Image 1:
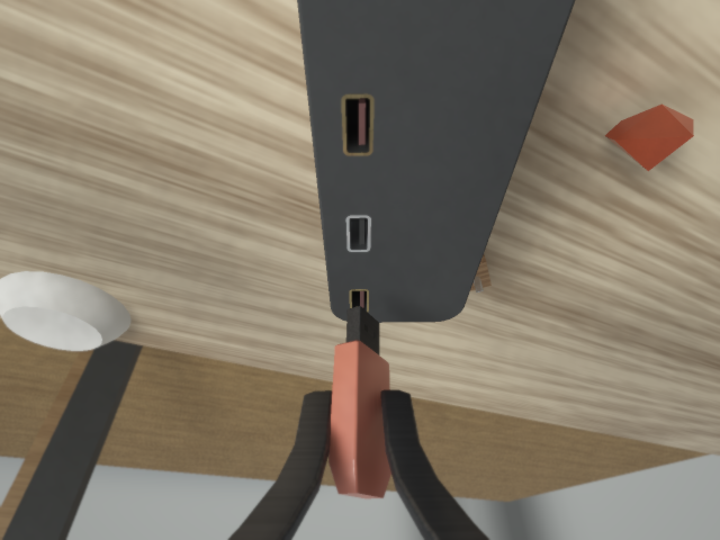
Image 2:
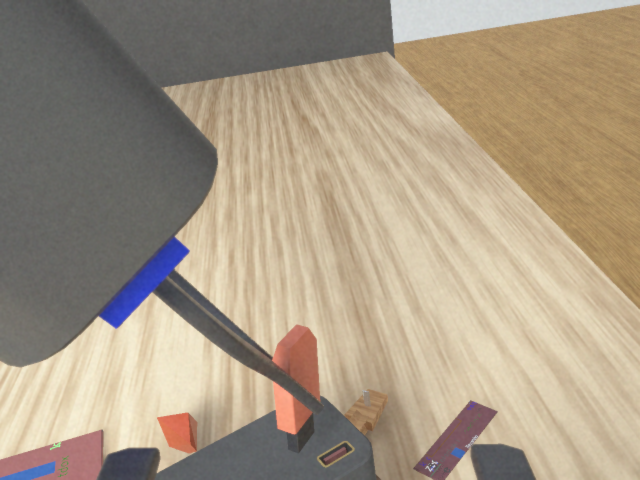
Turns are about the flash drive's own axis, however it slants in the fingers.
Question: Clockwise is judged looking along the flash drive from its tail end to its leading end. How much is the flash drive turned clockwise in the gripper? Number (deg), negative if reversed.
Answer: -29
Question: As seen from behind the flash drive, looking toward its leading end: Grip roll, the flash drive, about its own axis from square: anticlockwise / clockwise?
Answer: anticlockwise
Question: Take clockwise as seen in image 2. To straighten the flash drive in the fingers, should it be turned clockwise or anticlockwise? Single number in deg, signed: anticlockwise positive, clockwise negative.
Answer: -29
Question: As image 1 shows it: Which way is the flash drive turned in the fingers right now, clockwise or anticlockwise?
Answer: anticlockwise
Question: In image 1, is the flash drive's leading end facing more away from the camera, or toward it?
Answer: away
